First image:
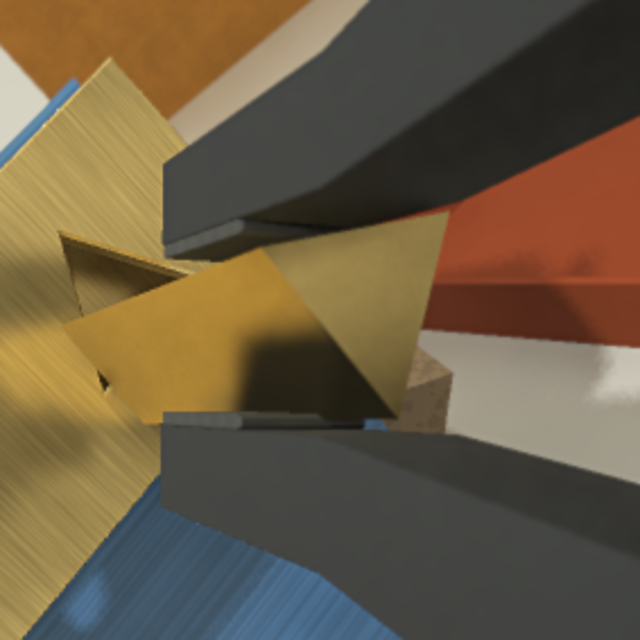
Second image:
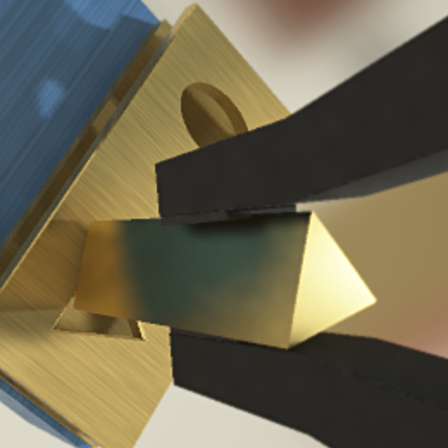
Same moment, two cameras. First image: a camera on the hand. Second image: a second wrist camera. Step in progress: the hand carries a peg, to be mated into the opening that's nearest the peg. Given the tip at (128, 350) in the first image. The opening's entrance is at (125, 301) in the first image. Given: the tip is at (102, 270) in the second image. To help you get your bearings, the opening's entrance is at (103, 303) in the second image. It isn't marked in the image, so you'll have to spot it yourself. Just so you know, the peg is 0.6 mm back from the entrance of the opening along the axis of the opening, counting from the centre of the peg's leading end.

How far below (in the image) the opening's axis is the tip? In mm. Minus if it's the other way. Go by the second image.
-7.6
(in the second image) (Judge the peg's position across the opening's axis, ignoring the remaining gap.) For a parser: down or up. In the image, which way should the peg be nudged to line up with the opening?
down
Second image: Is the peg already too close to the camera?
Yes
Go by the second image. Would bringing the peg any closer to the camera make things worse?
Yes
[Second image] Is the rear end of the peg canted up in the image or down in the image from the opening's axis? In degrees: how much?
down, 1.3°
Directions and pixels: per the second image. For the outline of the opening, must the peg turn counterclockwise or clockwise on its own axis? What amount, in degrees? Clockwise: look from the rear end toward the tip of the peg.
clockwise, 25.4°
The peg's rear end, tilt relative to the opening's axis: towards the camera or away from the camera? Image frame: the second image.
away
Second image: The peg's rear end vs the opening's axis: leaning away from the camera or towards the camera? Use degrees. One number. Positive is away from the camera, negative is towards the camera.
+2.1
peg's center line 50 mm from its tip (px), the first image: (338, 300)
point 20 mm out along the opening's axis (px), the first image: (189, 282)
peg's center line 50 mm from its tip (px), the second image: (298, 285)
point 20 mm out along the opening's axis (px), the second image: (162, 310)
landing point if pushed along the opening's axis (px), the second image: (100, 270)
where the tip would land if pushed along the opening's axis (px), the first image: (126, 350)
